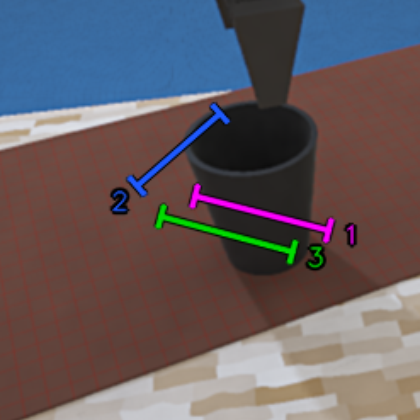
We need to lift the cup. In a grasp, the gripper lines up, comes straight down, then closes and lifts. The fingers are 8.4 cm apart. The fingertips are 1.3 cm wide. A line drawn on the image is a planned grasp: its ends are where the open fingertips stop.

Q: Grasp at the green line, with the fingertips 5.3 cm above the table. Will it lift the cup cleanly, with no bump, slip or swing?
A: No.
